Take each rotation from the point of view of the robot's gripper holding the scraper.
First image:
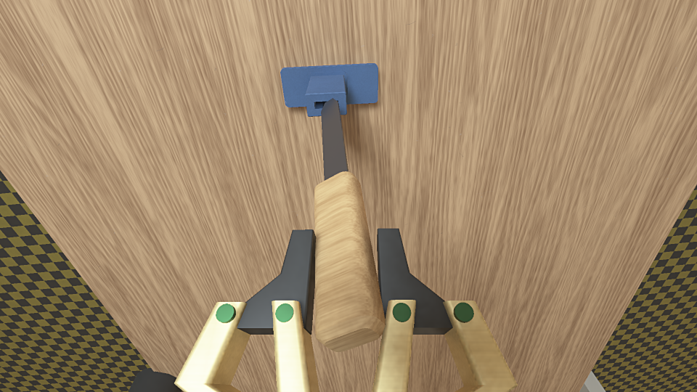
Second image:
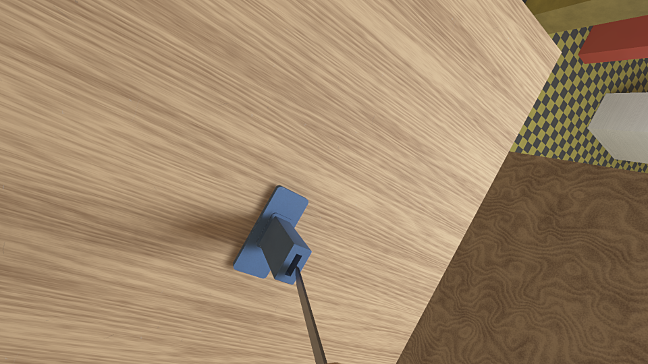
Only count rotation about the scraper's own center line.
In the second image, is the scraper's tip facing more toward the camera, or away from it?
away

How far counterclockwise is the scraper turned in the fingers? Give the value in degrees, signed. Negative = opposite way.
+28
